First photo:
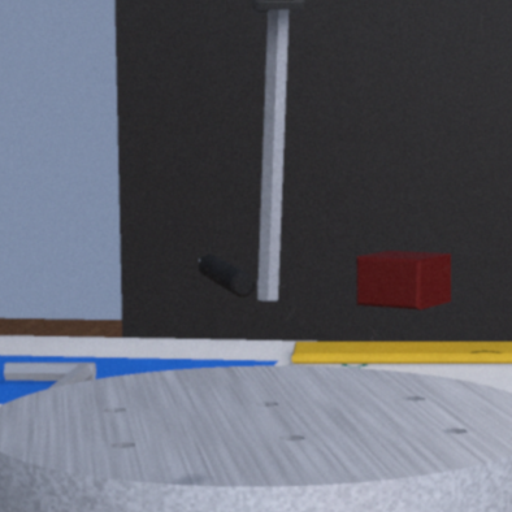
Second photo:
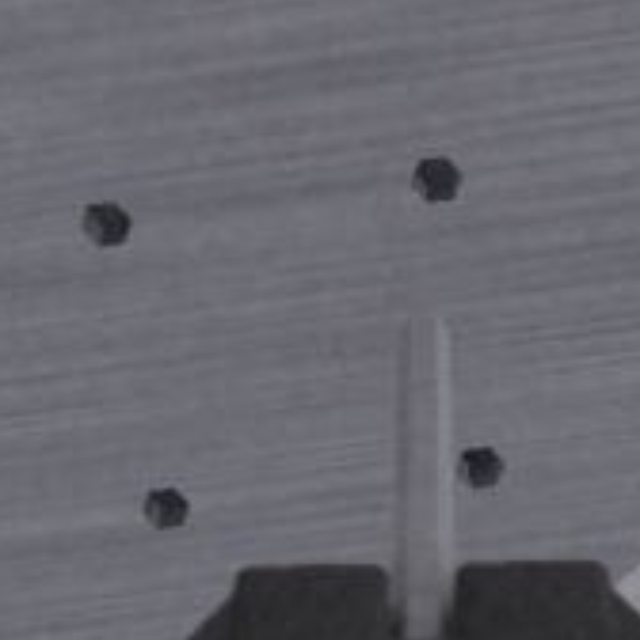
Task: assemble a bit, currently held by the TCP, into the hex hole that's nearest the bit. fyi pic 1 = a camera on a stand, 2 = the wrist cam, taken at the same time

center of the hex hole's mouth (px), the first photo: [292, 437]
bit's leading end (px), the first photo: [267, 299]
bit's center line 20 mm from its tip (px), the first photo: [272, 165]
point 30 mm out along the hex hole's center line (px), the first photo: [290, 238]
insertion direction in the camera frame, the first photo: [0.00, 0.99, 0.14]
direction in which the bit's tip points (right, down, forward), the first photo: [-0.04, 0.99, 0.12]
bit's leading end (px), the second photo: [424, 329]
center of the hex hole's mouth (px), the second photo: [436, 180]
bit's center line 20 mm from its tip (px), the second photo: [424, 445]
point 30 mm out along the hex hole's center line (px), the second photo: [442, 337]
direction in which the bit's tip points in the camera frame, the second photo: [-0.01, -0.35, 0.94]
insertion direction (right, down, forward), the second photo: [-0.02, -0.39, 0.92]
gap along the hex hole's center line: 20.8 mm
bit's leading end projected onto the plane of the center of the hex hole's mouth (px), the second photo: [421, 222]
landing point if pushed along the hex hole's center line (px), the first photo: [268, 436]
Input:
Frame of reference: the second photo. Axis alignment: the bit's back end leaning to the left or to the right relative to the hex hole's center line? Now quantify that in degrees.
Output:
0.5° left
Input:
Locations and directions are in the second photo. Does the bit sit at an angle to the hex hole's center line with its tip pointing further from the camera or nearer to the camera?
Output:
further
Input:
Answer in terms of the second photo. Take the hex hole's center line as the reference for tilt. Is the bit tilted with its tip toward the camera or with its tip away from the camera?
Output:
It's tilted 2.6° with its tip away from the camera.
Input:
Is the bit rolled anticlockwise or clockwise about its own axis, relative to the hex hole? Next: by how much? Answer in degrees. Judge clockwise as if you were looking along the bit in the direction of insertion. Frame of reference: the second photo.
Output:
7.3° clockwise
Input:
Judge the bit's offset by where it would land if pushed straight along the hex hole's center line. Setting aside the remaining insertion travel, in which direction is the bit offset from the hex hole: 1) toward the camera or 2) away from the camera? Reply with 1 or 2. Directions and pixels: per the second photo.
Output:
2
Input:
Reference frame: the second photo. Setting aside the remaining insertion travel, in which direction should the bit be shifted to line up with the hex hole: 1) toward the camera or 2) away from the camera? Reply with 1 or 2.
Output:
1
